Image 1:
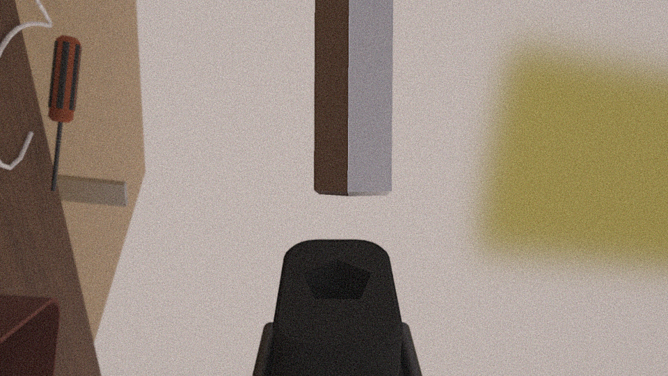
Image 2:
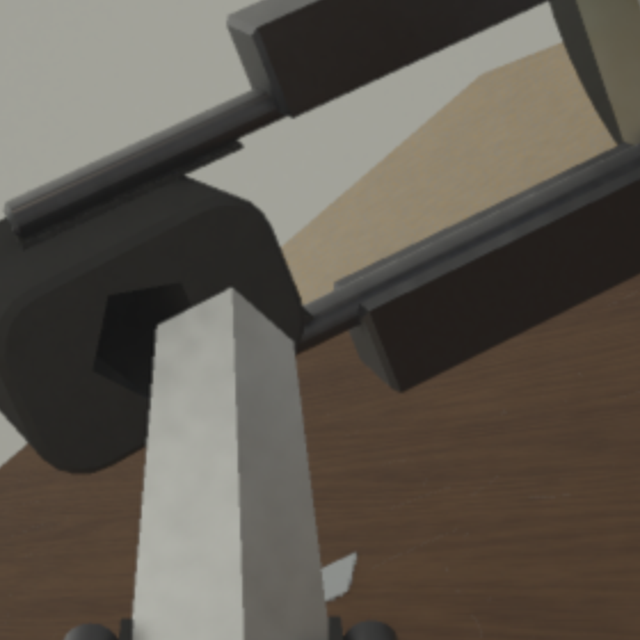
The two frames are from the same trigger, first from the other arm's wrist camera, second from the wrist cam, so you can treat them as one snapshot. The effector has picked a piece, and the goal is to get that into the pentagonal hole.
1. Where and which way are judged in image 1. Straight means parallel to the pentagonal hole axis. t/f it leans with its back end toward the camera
false
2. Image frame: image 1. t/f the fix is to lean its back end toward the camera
true
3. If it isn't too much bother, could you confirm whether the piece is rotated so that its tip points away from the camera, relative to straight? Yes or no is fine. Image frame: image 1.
No
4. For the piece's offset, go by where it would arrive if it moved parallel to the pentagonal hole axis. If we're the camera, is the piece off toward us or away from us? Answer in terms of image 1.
toward us
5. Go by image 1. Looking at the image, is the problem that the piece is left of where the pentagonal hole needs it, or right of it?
It's right of it.
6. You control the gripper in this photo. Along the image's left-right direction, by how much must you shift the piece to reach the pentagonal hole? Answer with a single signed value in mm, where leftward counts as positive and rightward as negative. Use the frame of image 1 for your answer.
+3.7 mm
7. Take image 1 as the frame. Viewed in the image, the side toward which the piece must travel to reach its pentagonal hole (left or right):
Left
